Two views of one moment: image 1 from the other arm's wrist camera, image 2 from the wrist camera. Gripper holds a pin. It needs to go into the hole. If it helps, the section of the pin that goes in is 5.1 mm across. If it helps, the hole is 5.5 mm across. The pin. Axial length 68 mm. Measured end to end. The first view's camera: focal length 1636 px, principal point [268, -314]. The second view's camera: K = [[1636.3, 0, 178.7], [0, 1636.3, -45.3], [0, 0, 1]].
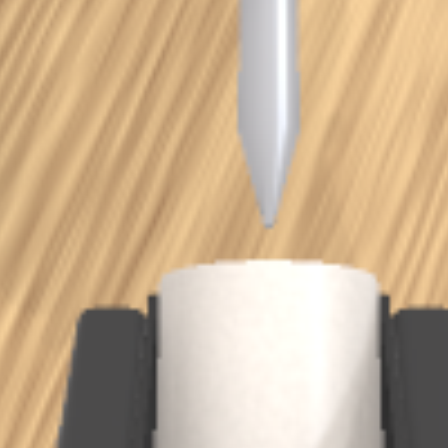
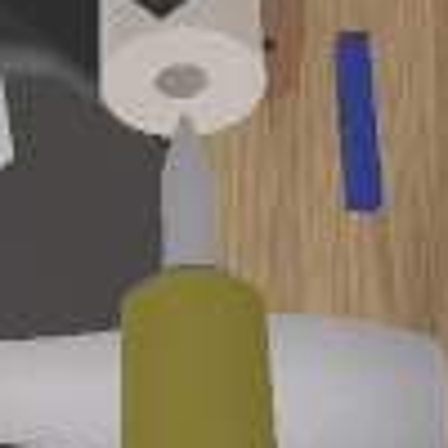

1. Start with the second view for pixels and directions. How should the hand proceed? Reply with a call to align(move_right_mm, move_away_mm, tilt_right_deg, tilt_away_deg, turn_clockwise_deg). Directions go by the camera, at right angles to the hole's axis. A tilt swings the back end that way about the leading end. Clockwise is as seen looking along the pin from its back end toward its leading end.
align(0.0, 0.0, 0, 0, 0)
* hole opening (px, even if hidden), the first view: [268, 281]
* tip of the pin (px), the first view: [268, 227]
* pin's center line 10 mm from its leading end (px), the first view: [268, 103]
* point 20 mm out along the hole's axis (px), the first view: [268, 35]
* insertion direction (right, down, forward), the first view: [0.00, 0.87, -0.50]
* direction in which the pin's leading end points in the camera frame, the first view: [0.00, 0.87, -0.50]
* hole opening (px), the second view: [183, 84]
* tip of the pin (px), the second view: [184, 115]
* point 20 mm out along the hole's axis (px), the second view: [190, 243]
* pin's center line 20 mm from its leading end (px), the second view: [191, 280]
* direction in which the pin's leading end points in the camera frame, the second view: [-0.03, -0.70, 0.71]
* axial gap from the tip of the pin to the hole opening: 4.2 mm
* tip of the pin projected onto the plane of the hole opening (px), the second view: [183, 84]
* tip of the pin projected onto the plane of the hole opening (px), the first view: [268, 281]
